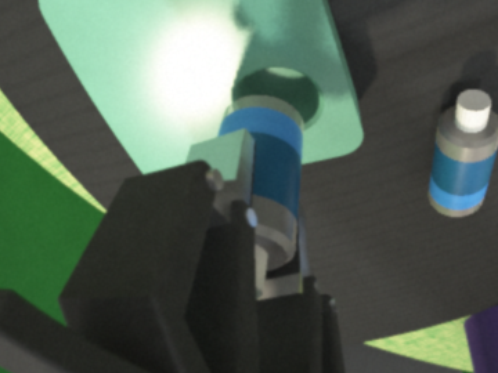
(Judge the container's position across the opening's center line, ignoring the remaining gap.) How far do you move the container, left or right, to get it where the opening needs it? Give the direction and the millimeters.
4.7 mm right
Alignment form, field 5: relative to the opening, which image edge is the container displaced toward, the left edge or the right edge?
Left edge
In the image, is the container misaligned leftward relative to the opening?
Yes
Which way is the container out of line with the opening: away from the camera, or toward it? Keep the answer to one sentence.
It is out of line away from the camera.
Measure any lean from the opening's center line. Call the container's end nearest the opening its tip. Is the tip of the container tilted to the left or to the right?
The tip is tilted to the right.
